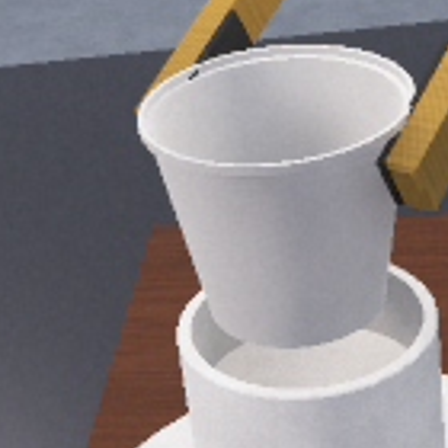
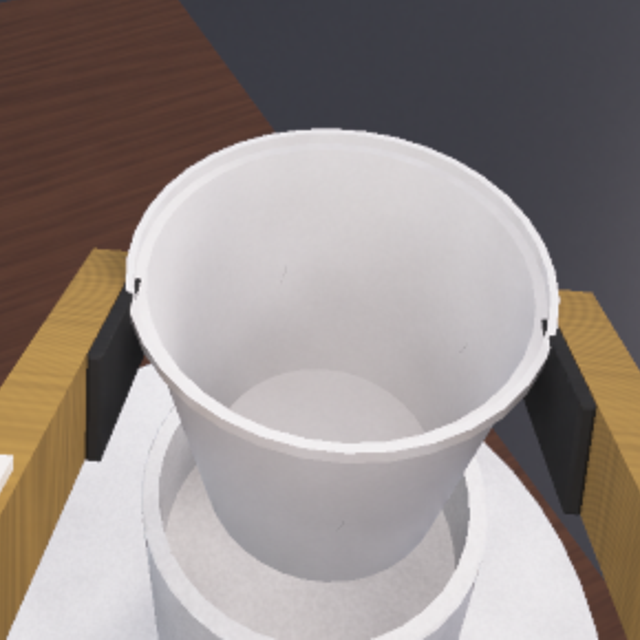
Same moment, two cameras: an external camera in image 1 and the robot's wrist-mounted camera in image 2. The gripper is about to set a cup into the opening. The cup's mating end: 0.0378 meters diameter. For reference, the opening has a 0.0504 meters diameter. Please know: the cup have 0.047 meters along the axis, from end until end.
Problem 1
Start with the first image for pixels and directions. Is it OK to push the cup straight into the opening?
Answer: Yes. It's lined up and straight, so push it straight in.

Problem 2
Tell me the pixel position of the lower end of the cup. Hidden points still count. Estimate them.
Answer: (297, 296)

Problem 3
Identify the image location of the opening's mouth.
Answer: (305, 318)

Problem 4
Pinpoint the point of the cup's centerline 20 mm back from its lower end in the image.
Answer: (288, 216)

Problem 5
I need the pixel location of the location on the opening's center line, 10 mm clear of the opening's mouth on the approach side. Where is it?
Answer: (301, 279)

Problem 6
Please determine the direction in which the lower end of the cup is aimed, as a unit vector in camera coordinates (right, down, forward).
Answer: [0.14, 0.89, 0.44]

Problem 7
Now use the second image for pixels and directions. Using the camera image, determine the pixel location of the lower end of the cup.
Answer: (322, 465)

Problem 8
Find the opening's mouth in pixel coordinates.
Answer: (312, 485)

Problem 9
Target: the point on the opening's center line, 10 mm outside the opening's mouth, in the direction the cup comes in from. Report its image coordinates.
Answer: (315, 450)

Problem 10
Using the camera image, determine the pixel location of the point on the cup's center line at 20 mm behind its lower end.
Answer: (328, 389)

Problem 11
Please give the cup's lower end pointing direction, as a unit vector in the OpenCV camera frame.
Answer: [0.02, 0.78, 0.62]

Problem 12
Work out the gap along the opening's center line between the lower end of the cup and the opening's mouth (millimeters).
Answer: 5.5

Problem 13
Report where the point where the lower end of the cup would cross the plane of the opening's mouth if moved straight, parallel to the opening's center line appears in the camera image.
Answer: (320, 483)

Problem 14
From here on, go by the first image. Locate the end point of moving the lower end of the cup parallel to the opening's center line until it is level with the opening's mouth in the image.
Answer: (299, 318)
